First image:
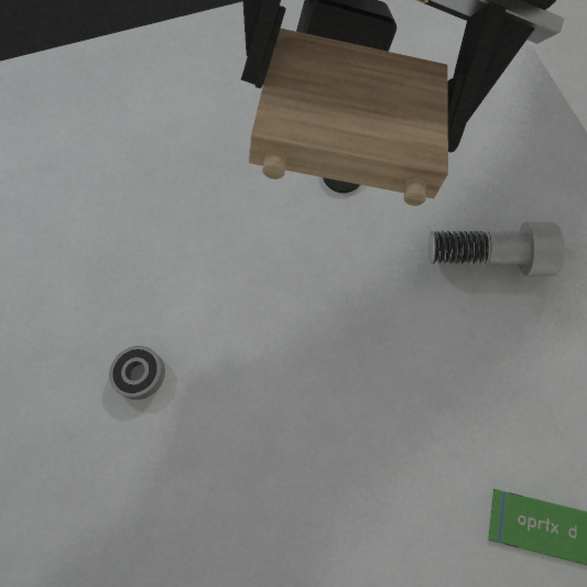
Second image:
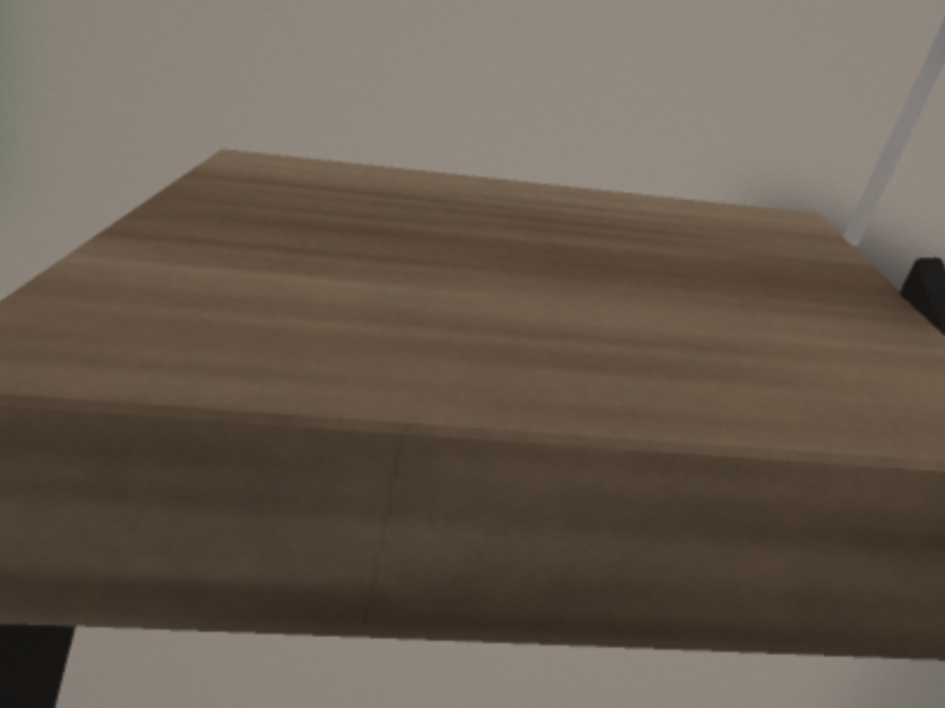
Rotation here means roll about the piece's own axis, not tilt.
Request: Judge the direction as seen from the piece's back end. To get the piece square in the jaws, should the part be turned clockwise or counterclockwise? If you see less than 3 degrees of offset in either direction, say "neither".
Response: Counterclockwise

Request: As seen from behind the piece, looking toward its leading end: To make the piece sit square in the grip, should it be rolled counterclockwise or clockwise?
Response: Counterclockwise
